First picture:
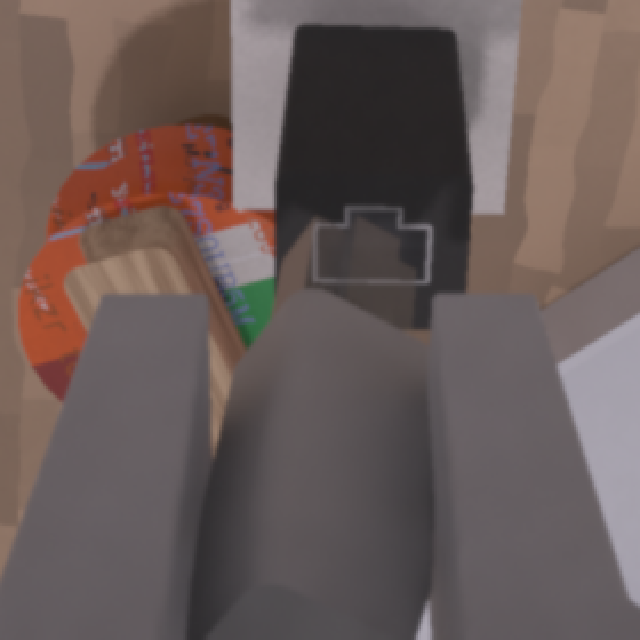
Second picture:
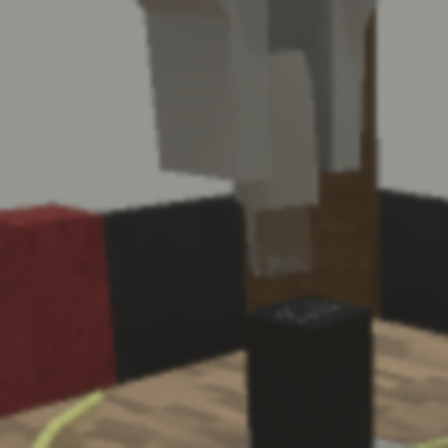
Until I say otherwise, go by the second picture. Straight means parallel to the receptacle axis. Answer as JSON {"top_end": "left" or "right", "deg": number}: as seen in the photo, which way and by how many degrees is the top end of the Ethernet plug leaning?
{"top_end": "left", "deg": 2}
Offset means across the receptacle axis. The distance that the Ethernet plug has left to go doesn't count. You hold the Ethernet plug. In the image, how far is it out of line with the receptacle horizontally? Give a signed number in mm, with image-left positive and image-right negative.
+5 mm
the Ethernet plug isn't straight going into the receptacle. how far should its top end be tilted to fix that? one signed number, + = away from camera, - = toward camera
+3°
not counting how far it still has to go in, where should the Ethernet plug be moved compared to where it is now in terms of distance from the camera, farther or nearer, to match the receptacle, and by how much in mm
nearer, 2 mm
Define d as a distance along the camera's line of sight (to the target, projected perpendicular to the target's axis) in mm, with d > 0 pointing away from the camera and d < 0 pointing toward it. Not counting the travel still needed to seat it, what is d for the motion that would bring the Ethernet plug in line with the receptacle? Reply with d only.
-2
